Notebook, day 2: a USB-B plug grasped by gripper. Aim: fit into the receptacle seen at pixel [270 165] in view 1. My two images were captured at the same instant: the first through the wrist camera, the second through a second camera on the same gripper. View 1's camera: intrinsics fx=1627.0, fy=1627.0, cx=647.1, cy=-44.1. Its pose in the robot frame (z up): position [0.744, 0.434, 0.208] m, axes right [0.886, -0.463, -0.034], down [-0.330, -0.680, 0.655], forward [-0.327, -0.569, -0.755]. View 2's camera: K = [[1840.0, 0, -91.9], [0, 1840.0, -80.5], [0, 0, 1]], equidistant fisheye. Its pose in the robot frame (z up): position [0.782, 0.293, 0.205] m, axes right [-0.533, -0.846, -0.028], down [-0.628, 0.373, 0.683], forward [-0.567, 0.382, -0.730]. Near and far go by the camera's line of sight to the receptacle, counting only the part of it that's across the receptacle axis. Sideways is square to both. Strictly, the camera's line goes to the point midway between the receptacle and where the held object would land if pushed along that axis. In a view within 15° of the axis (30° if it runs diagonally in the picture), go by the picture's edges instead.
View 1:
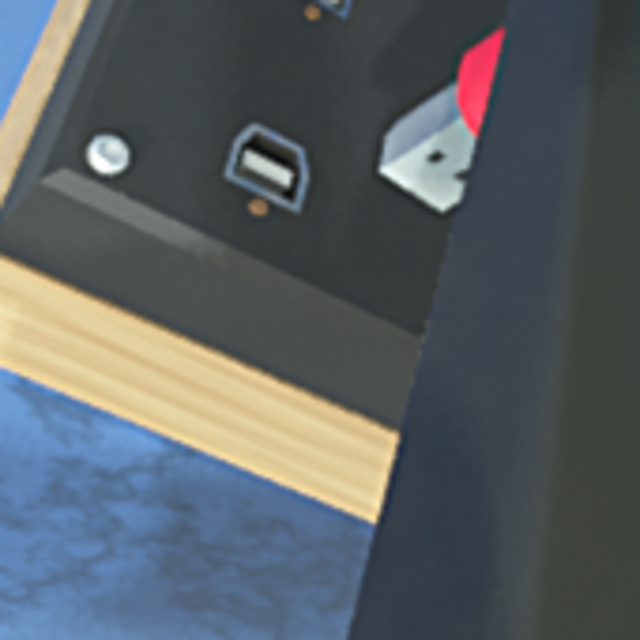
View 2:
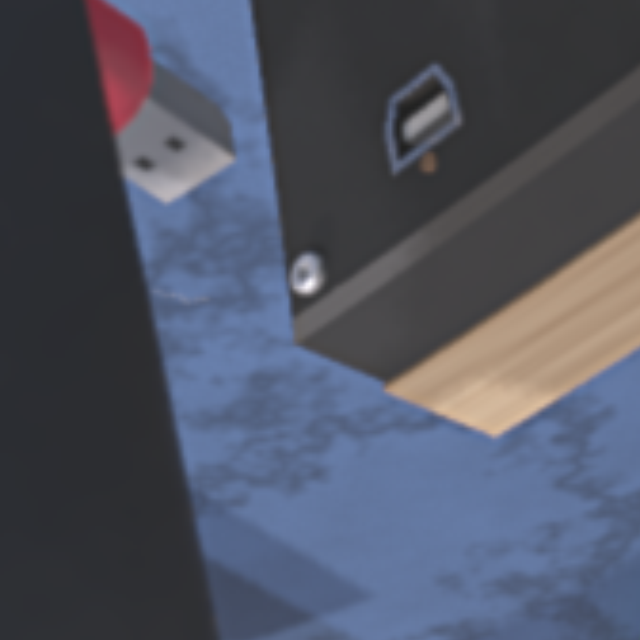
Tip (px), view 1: (414, 163)
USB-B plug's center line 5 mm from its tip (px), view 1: (448, 141)
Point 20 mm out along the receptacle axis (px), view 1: (358, 75)
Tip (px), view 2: (199, 151)
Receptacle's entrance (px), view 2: (420, 114)
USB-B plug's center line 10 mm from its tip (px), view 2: (122, 99)
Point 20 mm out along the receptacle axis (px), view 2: (284, 41)
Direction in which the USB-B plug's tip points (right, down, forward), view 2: [0.74, 0.51, 0.44]
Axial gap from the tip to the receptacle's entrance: 3.51 cm
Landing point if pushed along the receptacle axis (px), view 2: (466, 279)
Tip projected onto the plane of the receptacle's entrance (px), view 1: (239, 325)
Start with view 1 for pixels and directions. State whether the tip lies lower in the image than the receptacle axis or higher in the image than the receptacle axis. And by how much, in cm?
Lower, 1.08 cm
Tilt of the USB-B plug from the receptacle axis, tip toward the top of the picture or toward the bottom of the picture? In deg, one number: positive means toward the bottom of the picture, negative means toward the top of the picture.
-7.7
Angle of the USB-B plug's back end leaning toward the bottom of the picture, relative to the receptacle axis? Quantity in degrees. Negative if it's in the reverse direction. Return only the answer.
7.7
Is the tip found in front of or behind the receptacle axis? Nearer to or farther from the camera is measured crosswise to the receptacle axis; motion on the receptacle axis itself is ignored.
In front
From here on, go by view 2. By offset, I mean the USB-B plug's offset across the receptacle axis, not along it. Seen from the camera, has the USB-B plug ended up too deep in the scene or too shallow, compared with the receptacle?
Too shallow
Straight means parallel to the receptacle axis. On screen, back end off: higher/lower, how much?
Higher, 6.8°
